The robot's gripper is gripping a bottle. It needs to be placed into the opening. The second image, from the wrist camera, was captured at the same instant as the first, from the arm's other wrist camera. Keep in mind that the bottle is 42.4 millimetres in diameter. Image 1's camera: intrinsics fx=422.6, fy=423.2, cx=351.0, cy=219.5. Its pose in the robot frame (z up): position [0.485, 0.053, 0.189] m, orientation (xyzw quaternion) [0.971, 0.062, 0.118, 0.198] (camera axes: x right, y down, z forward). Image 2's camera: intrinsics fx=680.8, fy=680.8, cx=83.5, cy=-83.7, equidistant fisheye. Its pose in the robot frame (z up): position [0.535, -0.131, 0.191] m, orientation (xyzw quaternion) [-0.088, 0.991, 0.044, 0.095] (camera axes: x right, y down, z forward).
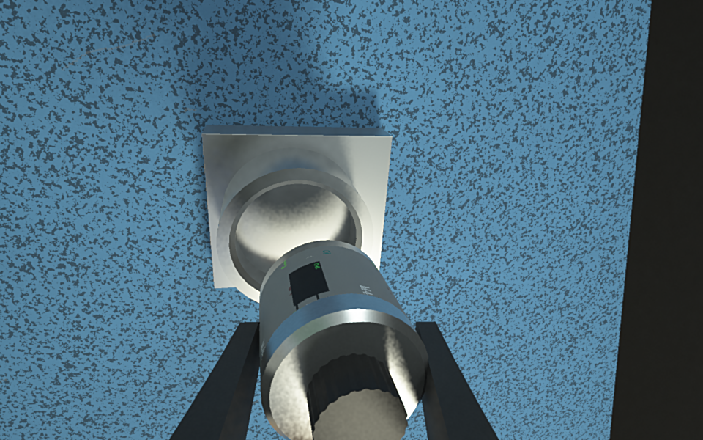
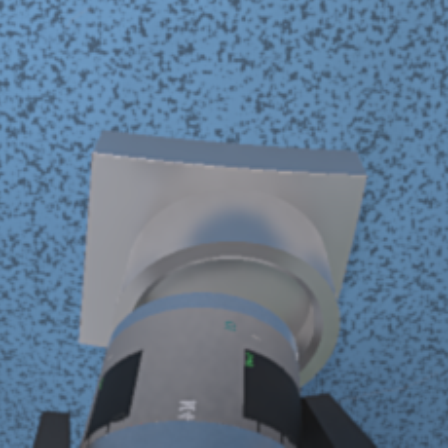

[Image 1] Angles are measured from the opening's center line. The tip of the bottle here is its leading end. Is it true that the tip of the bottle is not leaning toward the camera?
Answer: Yes
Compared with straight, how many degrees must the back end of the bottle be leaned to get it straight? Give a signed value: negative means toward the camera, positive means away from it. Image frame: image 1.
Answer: +4°
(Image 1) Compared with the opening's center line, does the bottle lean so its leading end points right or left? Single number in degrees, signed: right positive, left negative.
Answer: -1
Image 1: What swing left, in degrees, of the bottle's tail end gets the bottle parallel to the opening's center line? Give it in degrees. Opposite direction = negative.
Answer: +1
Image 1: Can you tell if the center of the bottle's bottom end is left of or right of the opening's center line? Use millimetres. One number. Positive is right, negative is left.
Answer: +4.2
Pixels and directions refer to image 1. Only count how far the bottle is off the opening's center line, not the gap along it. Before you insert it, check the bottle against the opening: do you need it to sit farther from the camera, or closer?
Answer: Closer
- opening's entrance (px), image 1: (297, 243)
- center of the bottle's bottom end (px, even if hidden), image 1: (321, 294)
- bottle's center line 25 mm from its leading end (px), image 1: (334, 337)
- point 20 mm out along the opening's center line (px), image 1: (303, 270)
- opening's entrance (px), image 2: (225, 334)
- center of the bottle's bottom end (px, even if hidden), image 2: (202, 354)
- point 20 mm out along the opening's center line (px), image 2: (224, 384)
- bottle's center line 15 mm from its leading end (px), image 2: (197, 402)
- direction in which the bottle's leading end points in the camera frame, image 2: [0.20, -0.15, 0.97]
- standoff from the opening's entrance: 20.7 mm
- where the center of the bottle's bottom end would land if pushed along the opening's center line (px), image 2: (206, 303)
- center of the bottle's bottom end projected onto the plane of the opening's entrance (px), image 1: (314, 265)
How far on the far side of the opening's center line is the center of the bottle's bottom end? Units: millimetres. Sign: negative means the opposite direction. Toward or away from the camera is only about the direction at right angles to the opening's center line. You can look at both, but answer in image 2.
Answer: -10.3
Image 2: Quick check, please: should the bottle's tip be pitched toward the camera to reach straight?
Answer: No
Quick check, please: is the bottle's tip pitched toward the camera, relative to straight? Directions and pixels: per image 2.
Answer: Yes
